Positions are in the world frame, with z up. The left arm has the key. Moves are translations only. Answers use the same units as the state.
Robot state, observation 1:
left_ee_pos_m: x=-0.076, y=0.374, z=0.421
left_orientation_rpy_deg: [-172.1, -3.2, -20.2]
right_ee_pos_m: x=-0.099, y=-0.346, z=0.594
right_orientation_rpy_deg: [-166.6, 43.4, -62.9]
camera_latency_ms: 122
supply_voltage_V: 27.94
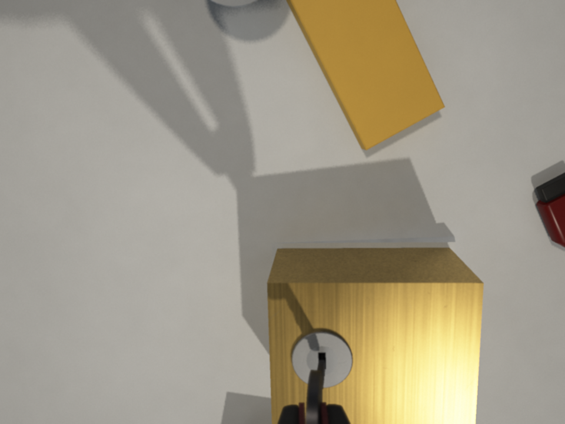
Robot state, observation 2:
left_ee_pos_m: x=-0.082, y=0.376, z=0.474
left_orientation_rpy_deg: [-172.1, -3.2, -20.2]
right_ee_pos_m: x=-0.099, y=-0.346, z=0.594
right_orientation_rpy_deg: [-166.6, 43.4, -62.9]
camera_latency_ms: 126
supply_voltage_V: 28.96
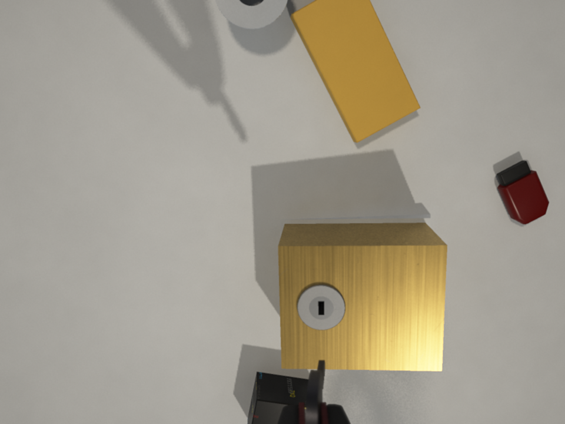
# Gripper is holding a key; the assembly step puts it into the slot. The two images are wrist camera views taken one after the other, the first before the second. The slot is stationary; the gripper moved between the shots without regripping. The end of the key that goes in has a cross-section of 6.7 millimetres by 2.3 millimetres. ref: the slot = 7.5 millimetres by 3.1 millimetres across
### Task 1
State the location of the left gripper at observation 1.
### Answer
x=-0.076, y=0.374, z=0.421
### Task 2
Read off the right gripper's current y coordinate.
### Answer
-0.346
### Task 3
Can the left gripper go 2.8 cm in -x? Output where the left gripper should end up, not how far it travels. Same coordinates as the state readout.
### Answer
x=-0.110, y=0.376, z=0.474
